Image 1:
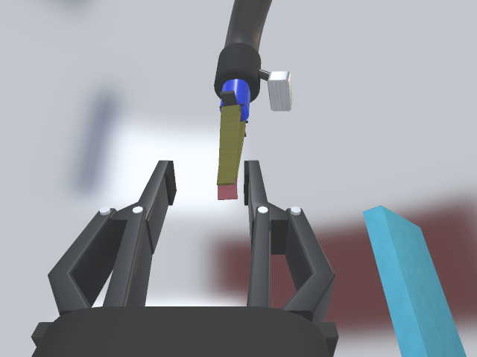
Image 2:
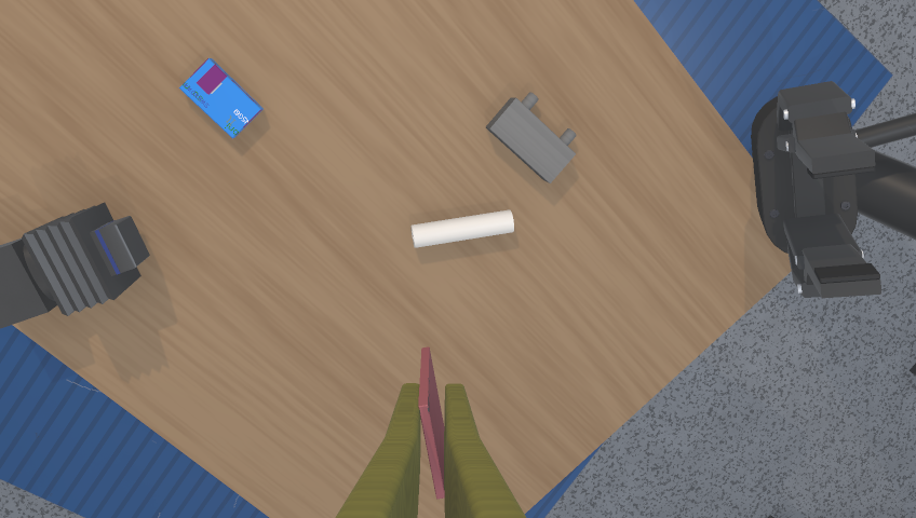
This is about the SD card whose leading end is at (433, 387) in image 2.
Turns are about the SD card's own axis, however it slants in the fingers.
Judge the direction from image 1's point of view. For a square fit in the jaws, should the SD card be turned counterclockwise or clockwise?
counterclockwise
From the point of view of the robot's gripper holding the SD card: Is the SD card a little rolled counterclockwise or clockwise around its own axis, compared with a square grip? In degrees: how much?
10.4 degrees counterclockwise
